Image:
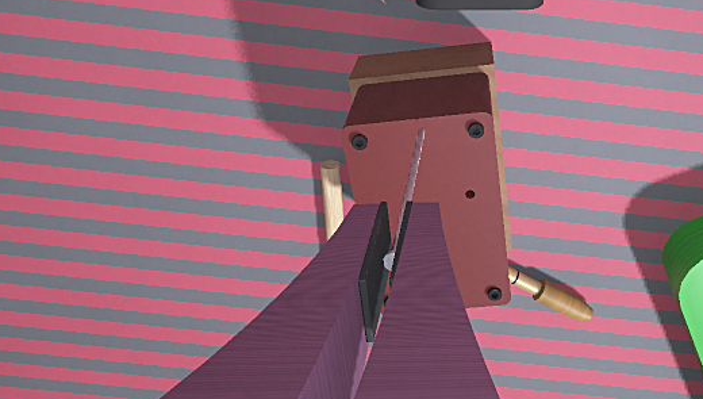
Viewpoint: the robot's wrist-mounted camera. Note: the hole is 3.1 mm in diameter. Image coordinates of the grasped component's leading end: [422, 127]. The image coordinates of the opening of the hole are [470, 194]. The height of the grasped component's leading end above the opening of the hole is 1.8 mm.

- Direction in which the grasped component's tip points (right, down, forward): [0.04, -0.41, 0.91]
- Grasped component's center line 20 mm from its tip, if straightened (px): [418, 157]
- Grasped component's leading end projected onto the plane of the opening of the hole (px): [422, 124]
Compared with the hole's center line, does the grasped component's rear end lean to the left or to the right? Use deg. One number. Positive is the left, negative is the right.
2
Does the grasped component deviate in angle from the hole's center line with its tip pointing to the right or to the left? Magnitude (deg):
Right, 2°
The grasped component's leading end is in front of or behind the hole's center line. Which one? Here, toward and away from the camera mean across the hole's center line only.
In front
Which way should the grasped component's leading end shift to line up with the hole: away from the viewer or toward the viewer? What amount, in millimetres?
Away, 23.5 mm
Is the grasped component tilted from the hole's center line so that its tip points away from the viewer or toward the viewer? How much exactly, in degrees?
Away, 1°
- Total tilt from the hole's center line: 2°
